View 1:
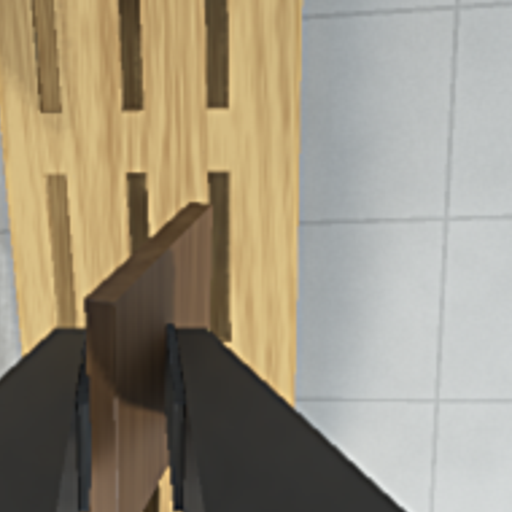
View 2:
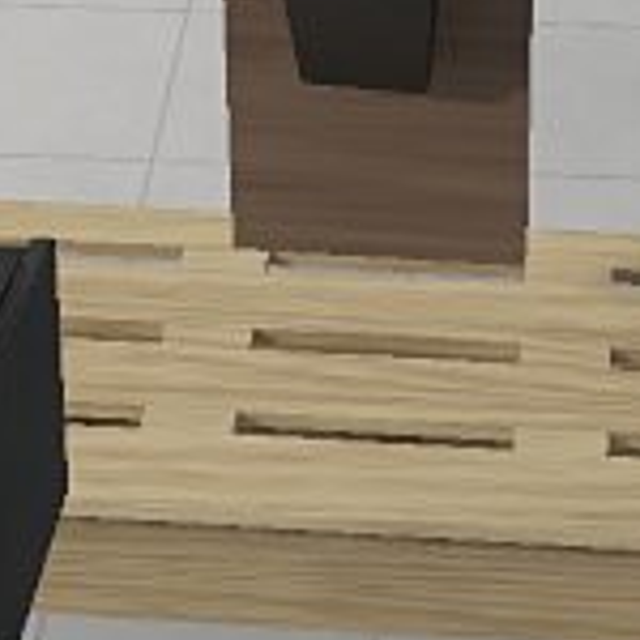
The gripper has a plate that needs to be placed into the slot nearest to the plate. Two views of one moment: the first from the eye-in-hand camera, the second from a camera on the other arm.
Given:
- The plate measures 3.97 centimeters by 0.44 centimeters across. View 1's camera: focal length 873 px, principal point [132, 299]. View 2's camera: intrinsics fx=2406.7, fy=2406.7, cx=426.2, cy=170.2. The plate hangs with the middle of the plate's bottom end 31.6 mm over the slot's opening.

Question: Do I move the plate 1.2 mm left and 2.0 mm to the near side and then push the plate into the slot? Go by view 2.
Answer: No. Tilt the plate's tail end 11° to the near side, pivoting on its leading end. Roll it 3° counterclockwise, as seen from its tail end. Then make that move, and slide it straight in.
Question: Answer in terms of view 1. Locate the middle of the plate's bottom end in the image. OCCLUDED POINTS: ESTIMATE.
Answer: [199, 303]
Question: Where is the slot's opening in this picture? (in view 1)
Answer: [219, 259]
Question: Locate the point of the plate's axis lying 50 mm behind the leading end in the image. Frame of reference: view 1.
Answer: [106, 427]
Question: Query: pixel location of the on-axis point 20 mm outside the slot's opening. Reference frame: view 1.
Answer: [214, 288]
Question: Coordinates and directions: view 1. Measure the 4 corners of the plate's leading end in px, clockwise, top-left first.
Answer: [189, 201], [213, 203], [207, 396], [186, 393]
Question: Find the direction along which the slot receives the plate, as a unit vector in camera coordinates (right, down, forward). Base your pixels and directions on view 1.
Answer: [0.15, -0.34, 0.93]
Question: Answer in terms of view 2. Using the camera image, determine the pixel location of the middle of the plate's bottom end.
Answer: [380, 250]
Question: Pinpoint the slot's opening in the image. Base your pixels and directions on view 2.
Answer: [373, 430]
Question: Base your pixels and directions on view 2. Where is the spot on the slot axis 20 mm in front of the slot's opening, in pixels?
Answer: [372, 325]
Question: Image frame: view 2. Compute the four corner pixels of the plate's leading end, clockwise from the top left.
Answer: [239, 234], [527, 251], [524, 267], [232, 249]
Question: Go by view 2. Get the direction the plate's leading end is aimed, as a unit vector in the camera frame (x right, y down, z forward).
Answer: [0.00, 0.89, 0.45]
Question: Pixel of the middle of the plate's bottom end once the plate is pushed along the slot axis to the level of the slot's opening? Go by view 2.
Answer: [381, 420]
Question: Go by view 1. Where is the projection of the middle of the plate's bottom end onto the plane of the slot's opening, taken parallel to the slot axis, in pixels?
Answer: [210, 255]
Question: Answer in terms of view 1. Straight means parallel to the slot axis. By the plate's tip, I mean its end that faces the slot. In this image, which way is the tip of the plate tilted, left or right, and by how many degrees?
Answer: Right, 10 degrees
